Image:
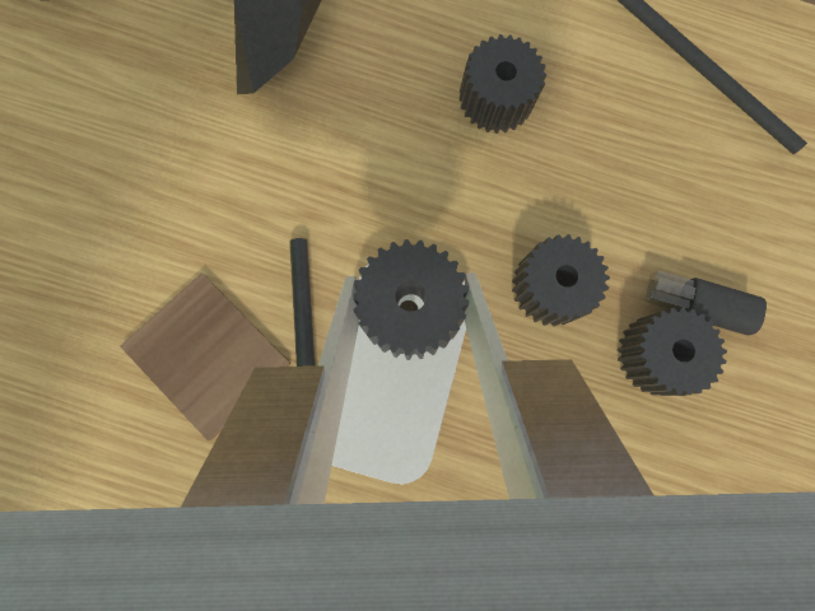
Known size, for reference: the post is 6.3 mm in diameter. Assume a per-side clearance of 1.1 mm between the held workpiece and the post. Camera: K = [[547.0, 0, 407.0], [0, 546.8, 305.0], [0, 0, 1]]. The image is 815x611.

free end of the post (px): (408, 309)
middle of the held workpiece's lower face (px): (411, 307)
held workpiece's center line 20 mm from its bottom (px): (410, 296)
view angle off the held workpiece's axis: 9°
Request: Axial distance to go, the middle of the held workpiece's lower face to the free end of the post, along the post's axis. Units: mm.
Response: Can't tell exactly when looking along the axis: roughly 0 to 17 mm. A look from the side would settle it.
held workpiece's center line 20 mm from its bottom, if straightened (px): (414, 295)
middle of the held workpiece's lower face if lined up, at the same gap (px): (409, 308)
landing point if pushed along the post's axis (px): (410, 309)
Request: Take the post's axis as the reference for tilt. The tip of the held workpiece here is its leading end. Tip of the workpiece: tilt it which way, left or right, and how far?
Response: 3° to the left
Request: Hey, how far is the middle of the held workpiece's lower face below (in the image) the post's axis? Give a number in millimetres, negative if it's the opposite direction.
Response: 0.0
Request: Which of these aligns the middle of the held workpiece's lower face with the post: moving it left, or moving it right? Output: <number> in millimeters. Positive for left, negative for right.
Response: 0.6
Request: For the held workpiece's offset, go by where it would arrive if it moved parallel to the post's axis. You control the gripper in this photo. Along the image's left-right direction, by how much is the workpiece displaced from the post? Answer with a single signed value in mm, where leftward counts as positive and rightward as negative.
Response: -0.6 mm
